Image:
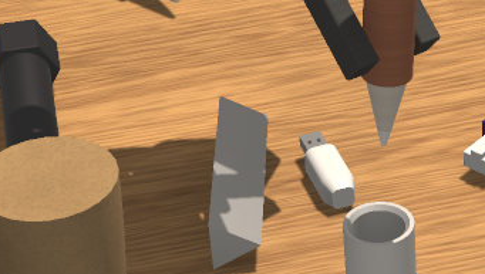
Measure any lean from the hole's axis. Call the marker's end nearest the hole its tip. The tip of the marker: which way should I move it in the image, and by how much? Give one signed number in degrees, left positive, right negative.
-4°

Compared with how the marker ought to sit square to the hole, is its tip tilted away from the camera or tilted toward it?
Toward it

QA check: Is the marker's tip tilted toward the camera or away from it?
The tip is tilted 3° toward the camera.

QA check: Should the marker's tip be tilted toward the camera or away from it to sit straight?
The tip should be tilted 3° away from the camera.

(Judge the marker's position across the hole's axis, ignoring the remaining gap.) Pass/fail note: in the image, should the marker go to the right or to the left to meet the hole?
To the left

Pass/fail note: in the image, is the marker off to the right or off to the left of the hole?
Off to the right

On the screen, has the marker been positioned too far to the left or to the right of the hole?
It has been positioned too far to the right.

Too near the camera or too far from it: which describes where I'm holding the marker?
Too near the camera.

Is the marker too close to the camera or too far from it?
Too close
